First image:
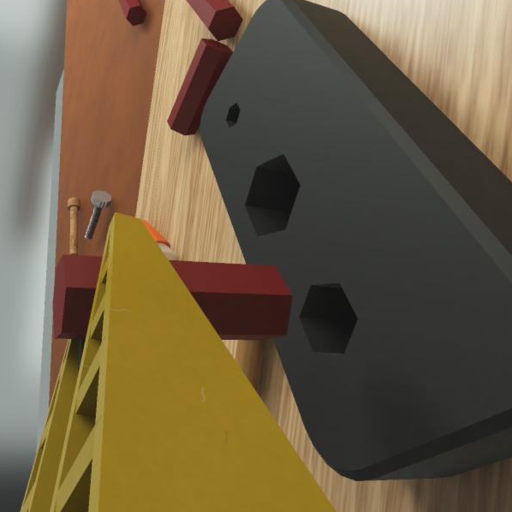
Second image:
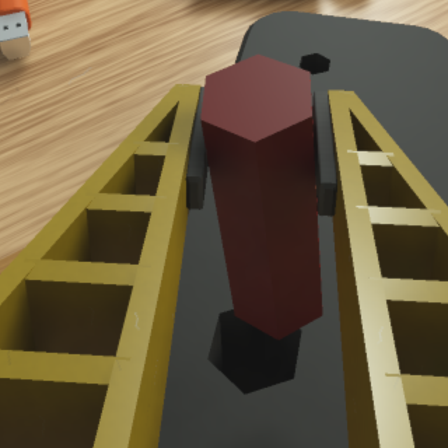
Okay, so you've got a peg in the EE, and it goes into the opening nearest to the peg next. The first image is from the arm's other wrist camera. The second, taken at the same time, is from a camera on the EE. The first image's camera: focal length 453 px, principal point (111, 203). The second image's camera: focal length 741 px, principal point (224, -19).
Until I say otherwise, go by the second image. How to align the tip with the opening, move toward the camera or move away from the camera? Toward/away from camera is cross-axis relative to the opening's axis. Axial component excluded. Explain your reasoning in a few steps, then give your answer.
The second image: tip at (278, 292), opening at (255, 344)
The first image: tip at (269, 303), opening at (326, 318)
Let g be the gap along the axis, d the offset away from the second image's camera, and s the offset to the right in the second image
s ≈ 3.5 mm
In the second image it looks 6.9 mm out along the axis: 0.48 g + 0.87 d - 0.02 s = 6.9
In the first image it looks 9.6 mm out along the axis: 0.74 g + 0.46 d - 0.49 s = 9.6
Solving: g = 15.7 mm, d = -0.6 mm
Answer: Away
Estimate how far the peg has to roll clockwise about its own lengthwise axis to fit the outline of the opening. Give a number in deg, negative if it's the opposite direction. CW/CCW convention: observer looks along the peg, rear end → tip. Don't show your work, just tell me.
+10
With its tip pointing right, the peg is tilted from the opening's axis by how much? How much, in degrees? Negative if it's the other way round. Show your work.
Tip at (278, 292)
30 mm back along its center line: (263, 152)
If it were straight, that would be at (281, 151)
The difference has a component of 18.1 px left
At about 8.11 px/mm, that's 18.1 / 8.11 = 2.2 mm
Its rear end leans asin(2.2 / 30) = 4° that way, so its tip points right
Answer: +4
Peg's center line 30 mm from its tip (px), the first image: (115, 298)
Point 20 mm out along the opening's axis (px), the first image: (240, 310)
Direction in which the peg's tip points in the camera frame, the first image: [0.97, 0.08, 0.24]
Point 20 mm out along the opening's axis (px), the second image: (254, 270)
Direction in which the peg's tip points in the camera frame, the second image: [0.11, 0.81, 0.57]
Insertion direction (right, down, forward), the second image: [0.03, 0.82, 0.57]
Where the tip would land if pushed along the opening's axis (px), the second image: (277, 350)
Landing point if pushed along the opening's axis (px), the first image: (338, 309)
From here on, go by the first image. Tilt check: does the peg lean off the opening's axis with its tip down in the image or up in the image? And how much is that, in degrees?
Up, 3°
